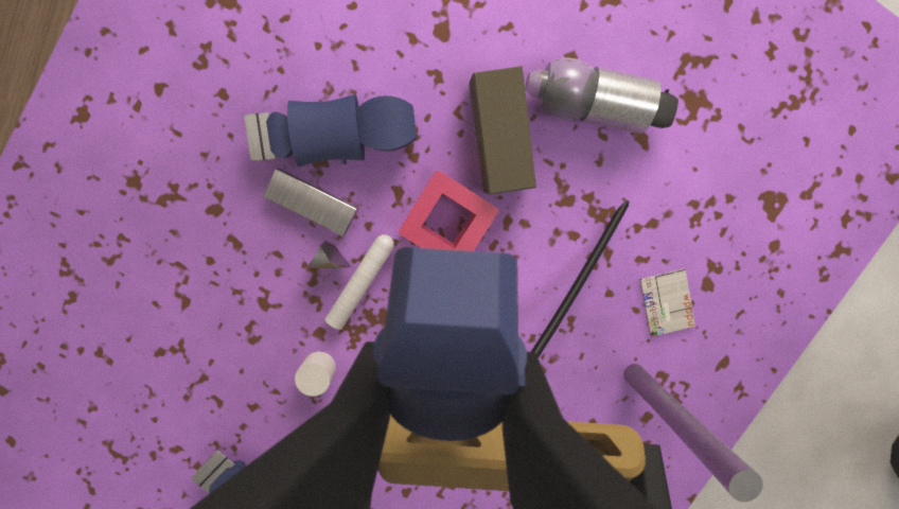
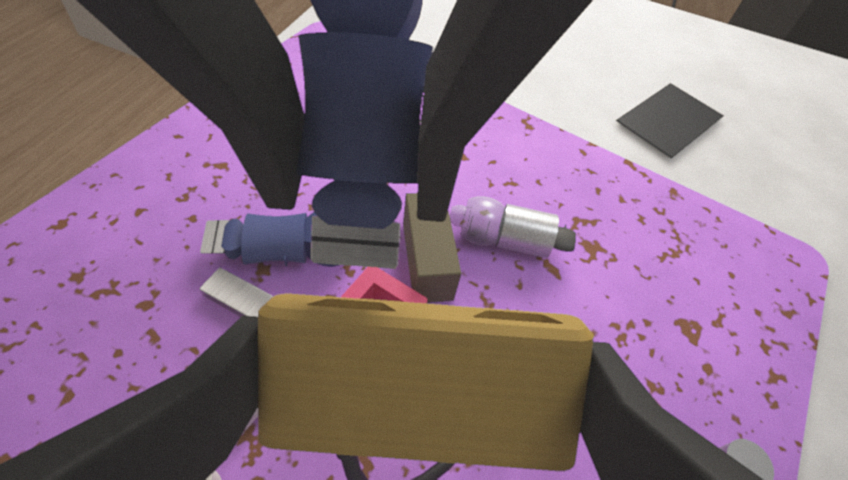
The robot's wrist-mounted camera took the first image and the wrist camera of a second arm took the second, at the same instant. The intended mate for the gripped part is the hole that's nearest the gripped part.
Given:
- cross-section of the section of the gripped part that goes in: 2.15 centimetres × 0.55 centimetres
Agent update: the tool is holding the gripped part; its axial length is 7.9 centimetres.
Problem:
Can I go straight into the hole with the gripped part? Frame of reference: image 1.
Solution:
Yes. It's lined up and straight, so push it straight in.
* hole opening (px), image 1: (444, 434)
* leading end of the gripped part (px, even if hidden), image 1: (445, 424)
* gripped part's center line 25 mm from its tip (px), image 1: (447, 395)
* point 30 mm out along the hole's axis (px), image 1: (445, 402)
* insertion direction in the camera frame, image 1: [-0.02, 0.55, 0.84]
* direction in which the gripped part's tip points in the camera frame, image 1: [-0.02, 0.55, 0.84]
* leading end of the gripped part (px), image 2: (355, 263)
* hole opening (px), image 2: (352, 304)
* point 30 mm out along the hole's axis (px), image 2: (357, 186)
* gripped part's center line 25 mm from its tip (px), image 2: (360, 162)
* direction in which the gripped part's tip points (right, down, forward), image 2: [-0.07, 0.98, 0.20]
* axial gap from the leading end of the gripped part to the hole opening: 10.8 mm
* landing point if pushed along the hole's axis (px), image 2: (354, 304)
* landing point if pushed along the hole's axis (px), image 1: (445, 434)
